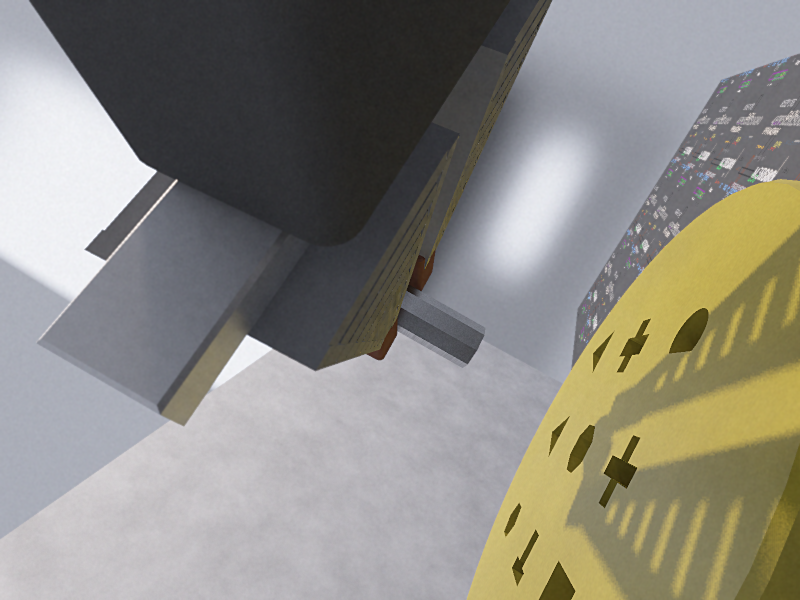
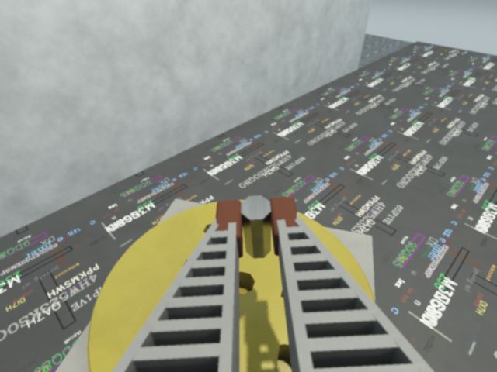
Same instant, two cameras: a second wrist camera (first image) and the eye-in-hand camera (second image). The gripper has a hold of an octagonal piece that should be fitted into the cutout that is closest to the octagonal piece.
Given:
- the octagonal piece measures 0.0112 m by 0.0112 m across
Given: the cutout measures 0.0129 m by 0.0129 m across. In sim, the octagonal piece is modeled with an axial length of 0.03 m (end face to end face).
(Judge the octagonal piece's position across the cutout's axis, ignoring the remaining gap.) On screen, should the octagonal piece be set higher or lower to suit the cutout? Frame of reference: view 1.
lower
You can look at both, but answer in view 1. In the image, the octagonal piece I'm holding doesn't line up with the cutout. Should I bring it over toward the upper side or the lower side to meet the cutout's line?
lower
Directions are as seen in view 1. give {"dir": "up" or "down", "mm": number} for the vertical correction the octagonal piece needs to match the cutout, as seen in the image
{"dir": "down", "mm": 9}
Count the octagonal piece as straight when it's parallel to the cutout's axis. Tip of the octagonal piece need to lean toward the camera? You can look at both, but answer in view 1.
Yes
